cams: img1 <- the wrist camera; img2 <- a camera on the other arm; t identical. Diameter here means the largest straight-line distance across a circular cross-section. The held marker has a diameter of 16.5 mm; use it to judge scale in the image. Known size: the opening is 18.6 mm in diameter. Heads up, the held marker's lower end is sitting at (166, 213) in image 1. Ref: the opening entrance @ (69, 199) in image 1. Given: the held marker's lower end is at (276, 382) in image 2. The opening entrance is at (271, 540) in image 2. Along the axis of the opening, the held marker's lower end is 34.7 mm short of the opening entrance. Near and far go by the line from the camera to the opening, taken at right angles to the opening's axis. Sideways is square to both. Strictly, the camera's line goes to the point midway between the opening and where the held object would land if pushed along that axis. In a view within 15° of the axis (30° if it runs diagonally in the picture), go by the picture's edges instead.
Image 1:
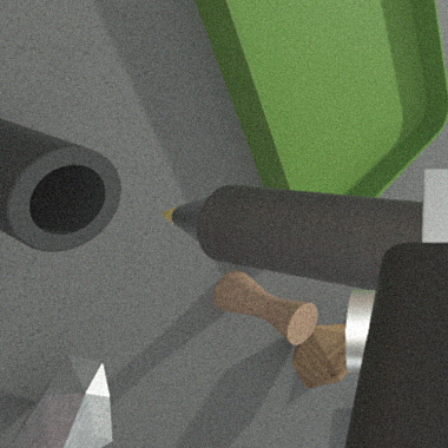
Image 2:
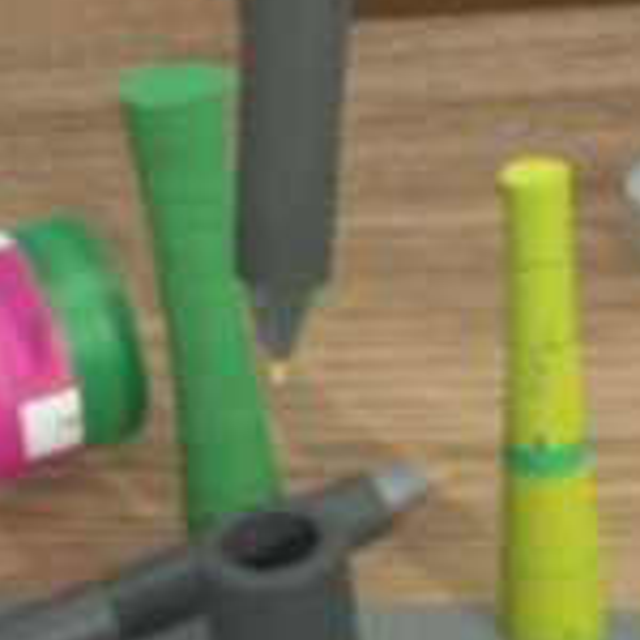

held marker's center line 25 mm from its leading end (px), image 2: (283, 248)
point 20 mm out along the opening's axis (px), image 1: (112, 218)
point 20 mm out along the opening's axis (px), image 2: (258, 447)
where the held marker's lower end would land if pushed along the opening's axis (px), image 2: (298, 549)
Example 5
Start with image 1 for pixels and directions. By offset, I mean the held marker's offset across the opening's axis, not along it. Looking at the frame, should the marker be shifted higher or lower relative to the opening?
Lower
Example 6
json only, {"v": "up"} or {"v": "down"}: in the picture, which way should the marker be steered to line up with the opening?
{"v": "down"}
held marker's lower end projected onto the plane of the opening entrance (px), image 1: (86, 182)
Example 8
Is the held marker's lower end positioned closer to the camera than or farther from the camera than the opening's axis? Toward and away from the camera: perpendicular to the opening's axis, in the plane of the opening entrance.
farther
